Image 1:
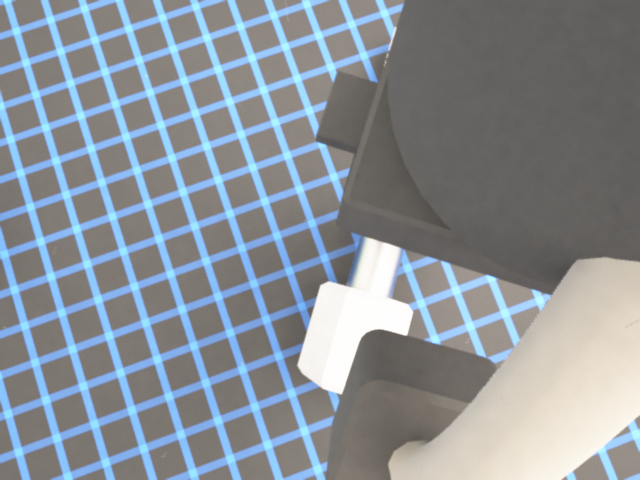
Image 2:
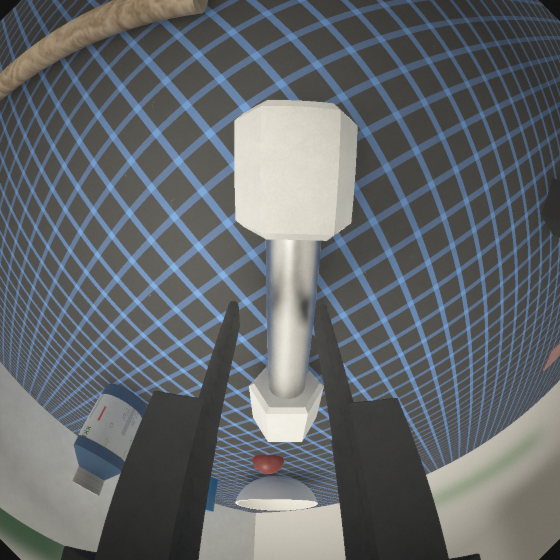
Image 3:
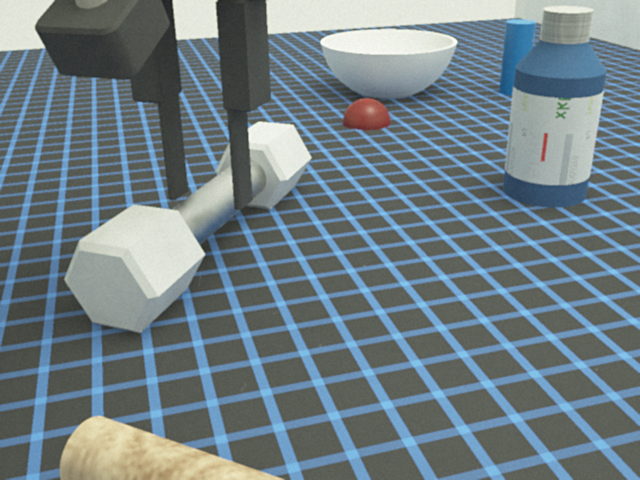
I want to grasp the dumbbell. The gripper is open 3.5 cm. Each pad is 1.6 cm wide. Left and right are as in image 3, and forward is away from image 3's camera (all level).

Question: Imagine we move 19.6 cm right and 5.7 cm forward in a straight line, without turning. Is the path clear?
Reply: No.
